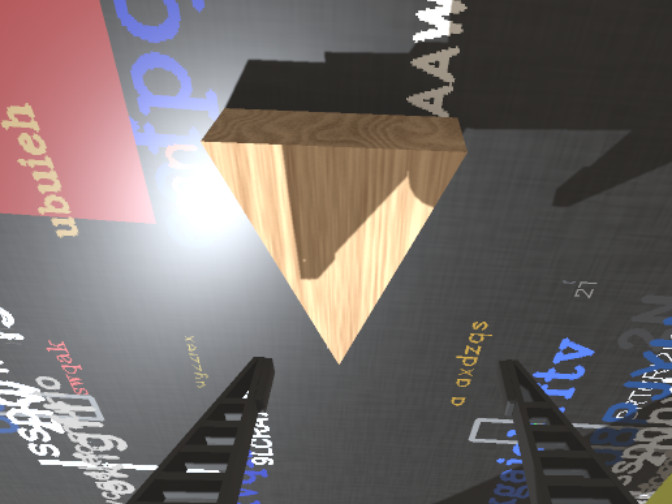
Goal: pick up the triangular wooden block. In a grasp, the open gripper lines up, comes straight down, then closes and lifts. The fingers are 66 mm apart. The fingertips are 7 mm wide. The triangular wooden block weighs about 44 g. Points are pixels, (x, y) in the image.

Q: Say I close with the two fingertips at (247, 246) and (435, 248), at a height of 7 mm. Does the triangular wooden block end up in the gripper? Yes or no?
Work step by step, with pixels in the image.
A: Way in: clear.
The fingers overlap it by 16 mm from their tips.
Width at the pads: 36 mm
Once gripped, the pads press on it about 20° from head-on.
Weight: about 44 g
Center of mass: (339, 216), 16 mm horizontally from the middle of where it's gripped
The pads can hold that.
Answer: Yes
